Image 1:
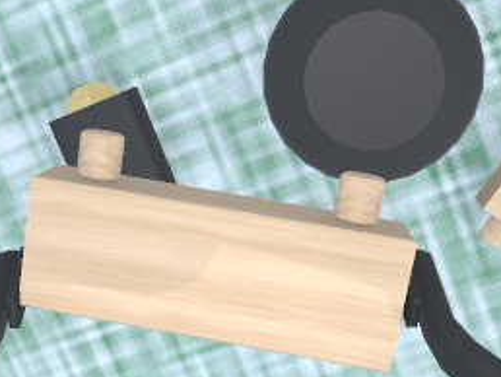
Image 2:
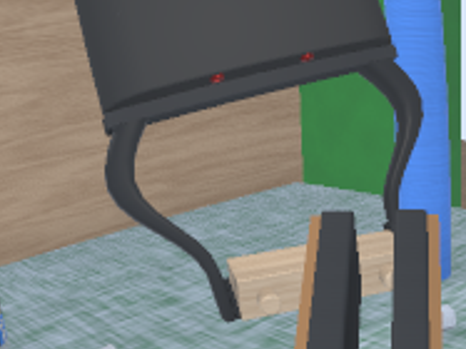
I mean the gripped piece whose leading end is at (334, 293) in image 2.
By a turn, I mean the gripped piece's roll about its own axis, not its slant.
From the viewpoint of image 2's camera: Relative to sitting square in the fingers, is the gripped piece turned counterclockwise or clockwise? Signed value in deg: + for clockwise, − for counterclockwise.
5
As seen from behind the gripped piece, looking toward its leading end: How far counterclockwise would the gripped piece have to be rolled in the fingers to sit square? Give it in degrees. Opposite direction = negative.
-5
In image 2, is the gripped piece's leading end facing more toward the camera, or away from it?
toward
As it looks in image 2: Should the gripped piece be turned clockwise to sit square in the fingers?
no
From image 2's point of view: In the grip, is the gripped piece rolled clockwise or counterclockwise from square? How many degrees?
clockwise, 5 deg
